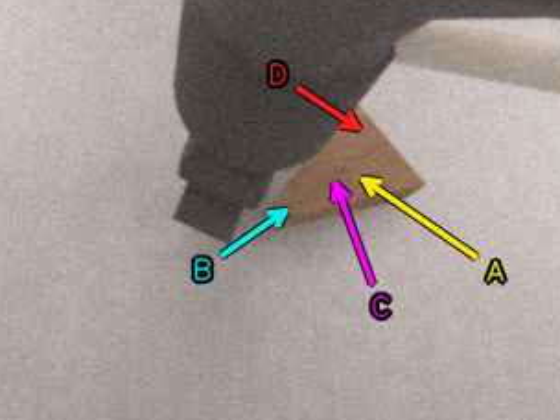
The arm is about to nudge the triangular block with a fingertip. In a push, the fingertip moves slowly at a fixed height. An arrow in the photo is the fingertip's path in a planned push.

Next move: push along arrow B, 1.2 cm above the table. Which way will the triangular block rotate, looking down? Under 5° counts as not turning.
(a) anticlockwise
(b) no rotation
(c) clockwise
b
